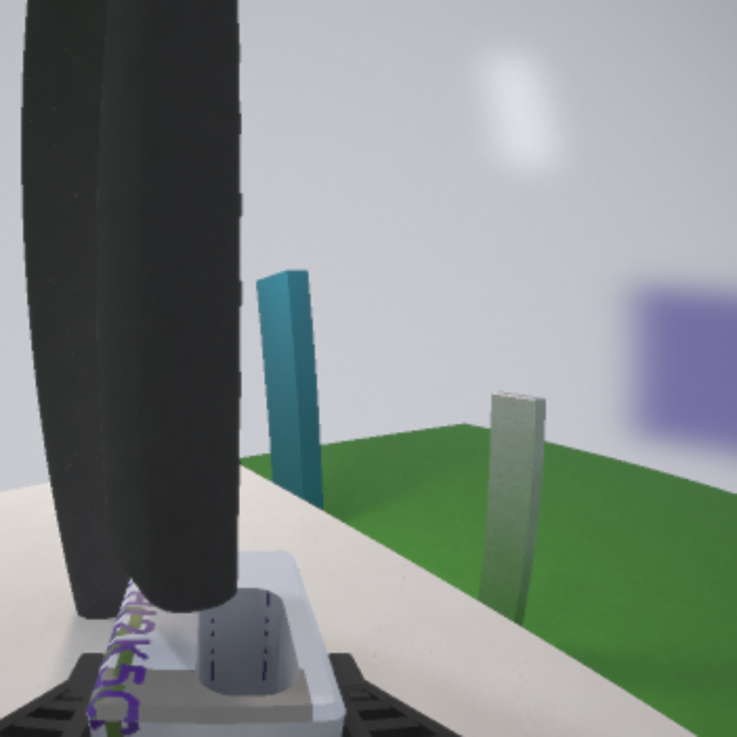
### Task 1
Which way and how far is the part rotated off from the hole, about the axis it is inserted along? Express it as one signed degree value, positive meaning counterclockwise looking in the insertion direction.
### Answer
+26°
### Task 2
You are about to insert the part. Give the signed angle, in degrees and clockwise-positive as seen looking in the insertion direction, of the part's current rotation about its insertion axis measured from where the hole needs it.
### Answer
-26°
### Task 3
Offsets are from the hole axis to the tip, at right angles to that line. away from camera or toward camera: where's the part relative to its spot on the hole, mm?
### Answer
away from camera, 5.3 mm
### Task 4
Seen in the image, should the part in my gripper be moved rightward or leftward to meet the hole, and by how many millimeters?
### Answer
Rightward, 12.0 mm
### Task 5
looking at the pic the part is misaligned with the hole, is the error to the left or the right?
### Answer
to the left
